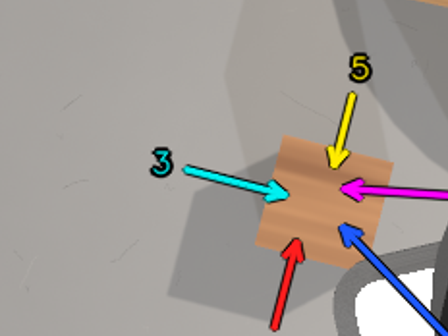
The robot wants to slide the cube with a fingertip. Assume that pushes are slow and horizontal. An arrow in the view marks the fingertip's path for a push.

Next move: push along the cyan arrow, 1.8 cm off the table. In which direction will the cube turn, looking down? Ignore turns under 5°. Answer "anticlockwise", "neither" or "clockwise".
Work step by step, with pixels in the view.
The push goes from [186, 169] to [284, 194].
In the view, it goes mostly right.
The center of mass is at [326, 206].
The push's line passes through the center of mass.
Pushing right, through the center of mass, slides it with almost no turn.
Answer: neither
